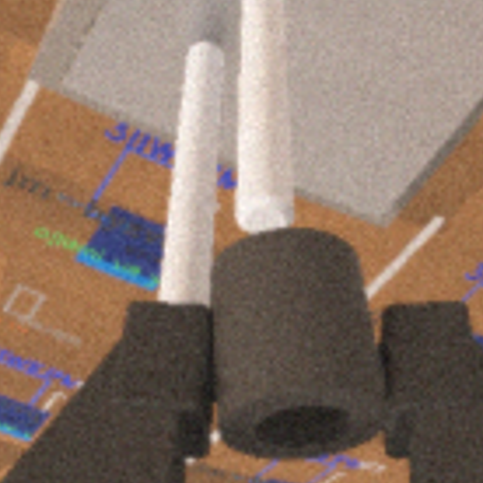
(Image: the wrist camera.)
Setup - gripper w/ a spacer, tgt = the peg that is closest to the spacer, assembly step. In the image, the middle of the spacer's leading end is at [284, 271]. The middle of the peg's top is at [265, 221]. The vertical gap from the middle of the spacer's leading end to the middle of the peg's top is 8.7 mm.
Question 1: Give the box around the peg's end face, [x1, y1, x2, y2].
[244, 207, 285, 235]
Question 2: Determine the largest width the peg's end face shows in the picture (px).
41
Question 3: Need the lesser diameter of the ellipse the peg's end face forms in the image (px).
28
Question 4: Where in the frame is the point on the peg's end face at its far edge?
[265, 235]
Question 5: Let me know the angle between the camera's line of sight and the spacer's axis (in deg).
54
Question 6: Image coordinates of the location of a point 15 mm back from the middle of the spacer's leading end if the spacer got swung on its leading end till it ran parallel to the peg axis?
[288, 372]
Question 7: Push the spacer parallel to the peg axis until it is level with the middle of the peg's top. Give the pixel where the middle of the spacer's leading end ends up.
[283, 220]
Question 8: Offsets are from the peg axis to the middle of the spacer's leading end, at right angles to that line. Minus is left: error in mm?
2.2 mm
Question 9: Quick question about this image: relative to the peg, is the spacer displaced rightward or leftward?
It's displaced rightward.
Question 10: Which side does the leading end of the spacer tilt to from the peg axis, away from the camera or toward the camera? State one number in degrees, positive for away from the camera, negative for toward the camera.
-6
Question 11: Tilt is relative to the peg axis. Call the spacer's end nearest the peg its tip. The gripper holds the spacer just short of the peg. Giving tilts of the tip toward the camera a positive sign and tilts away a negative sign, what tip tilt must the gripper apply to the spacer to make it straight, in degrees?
-6°
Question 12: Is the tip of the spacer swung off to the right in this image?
No.
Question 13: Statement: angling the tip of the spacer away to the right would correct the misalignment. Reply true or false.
true
